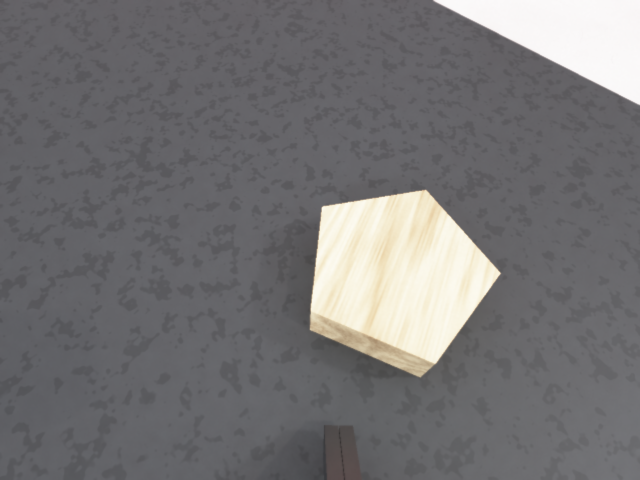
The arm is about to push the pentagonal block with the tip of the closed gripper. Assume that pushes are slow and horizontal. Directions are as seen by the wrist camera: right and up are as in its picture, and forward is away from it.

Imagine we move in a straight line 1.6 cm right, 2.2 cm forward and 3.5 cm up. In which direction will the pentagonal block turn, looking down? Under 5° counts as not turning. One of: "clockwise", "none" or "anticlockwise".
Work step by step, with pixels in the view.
The push goes from (337, 439) to (379, 306).
In the view, it goes mostly up.
The center of mass is at (393, 274). Projected to the push's height, it's at (391, 279).
The push's line passes through the center of mass.
Pushing up, through the center of mass, slides it with almost no turn.
Answer: none
